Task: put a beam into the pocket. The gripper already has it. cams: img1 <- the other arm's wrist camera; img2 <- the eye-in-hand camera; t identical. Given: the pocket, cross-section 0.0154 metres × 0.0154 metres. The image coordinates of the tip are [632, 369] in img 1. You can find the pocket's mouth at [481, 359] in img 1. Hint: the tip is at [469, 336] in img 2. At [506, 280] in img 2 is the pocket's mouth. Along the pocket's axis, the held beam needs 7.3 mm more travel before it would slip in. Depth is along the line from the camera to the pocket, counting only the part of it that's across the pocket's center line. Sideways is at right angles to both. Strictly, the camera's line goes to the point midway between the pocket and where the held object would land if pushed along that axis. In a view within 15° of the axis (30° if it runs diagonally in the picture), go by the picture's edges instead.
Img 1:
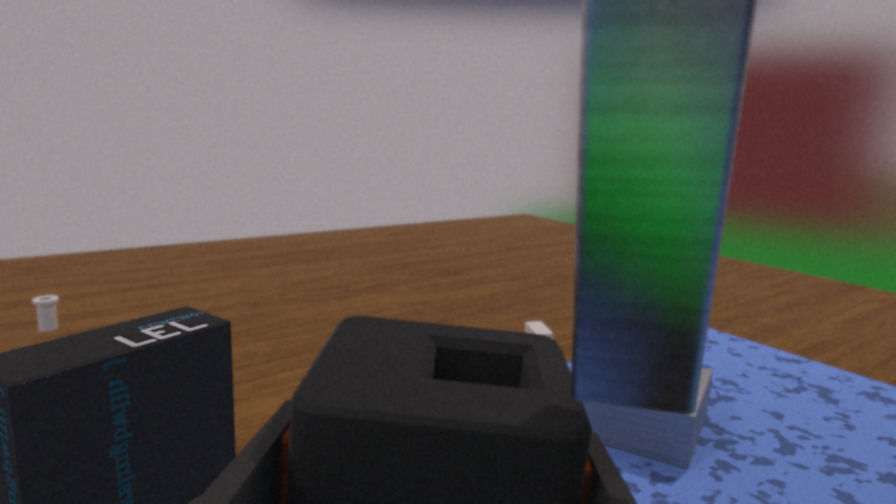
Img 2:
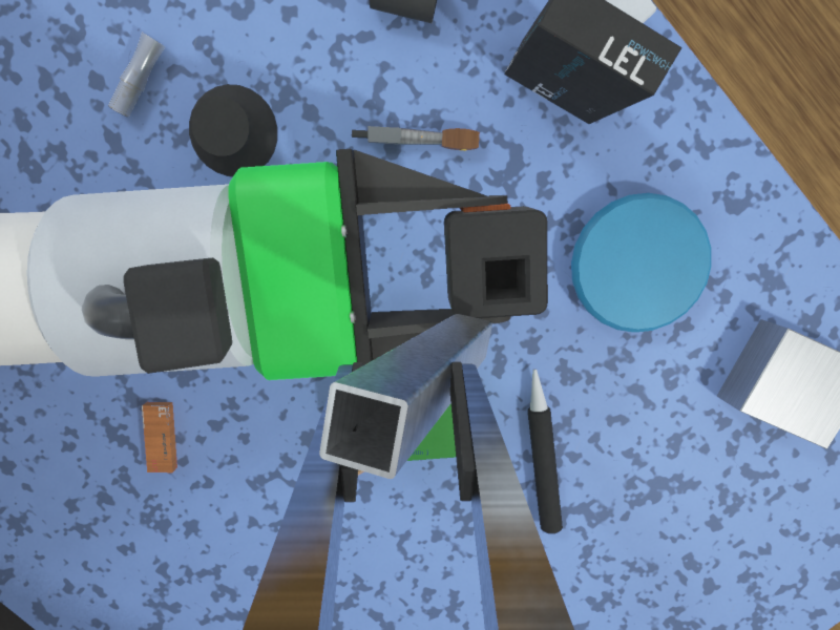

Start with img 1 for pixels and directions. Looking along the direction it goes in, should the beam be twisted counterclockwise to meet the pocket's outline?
Yes.

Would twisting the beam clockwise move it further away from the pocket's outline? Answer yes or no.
Yes

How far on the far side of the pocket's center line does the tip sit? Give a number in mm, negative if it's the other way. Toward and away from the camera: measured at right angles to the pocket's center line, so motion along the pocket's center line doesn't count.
-11.9

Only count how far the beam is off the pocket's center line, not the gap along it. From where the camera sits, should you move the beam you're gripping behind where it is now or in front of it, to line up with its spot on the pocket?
Behind

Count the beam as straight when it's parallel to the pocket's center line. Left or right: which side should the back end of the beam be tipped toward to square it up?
Right

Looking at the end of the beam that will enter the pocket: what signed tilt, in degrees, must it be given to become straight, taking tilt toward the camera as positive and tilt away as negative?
16.6°

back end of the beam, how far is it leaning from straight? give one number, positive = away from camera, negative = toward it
-16.6°

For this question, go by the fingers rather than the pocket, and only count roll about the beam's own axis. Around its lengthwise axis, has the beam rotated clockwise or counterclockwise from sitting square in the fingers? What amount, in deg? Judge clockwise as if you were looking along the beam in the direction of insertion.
Clockwise, 10.5°
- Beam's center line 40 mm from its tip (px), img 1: [658, 63]
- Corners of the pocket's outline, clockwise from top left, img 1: [437, 338], [524, 347], [533, 385], [431, 374]
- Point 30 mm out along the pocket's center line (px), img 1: [502, 174]
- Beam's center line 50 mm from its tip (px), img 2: [440, 361]
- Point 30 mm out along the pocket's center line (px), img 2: [521, 297]
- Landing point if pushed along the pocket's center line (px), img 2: [468, 331]
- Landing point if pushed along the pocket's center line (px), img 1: [623, 418]
